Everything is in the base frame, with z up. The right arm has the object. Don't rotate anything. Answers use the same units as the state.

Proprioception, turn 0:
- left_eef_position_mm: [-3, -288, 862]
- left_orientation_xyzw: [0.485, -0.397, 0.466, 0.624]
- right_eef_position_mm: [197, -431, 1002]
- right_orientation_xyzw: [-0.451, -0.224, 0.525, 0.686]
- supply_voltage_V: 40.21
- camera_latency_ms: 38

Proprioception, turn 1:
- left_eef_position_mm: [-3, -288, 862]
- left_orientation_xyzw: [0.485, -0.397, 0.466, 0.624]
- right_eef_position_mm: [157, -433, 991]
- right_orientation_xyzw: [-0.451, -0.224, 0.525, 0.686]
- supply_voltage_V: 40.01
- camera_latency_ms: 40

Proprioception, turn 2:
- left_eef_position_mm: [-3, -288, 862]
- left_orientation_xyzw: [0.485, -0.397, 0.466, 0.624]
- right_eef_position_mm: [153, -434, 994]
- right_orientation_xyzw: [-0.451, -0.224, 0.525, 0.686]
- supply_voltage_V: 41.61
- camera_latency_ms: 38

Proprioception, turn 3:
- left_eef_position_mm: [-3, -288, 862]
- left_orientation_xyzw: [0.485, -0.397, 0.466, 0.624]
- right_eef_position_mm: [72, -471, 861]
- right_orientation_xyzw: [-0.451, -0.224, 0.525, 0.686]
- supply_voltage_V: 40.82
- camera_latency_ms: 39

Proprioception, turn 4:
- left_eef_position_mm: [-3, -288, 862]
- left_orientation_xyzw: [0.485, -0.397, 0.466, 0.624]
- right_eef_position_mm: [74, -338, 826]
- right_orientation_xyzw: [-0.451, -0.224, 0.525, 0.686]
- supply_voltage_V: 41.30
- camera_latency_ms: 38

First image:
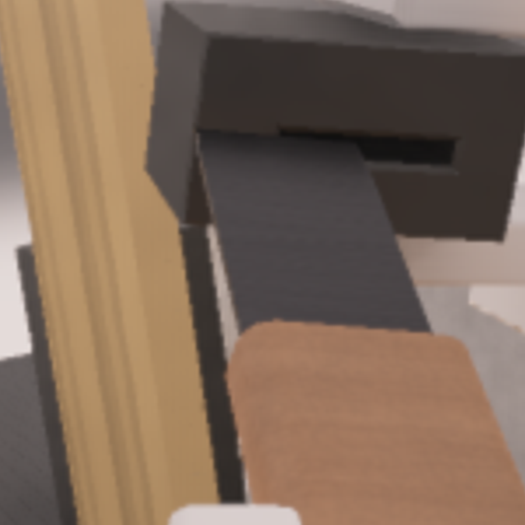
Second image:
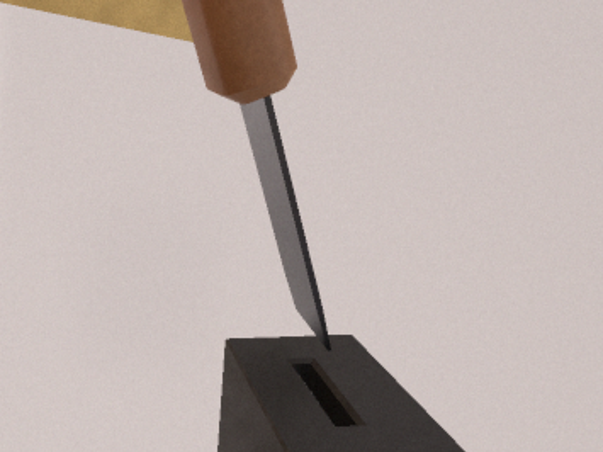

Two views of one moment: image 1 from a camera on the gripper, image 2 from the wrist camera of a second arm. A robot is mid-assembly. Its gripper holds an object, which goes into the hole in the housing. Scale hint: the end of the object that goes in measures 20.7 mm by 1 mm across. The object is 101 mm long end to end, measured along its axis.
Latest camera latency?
38 ms
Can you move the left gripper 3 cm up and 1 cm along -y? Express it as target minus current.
[0, -10, 30]
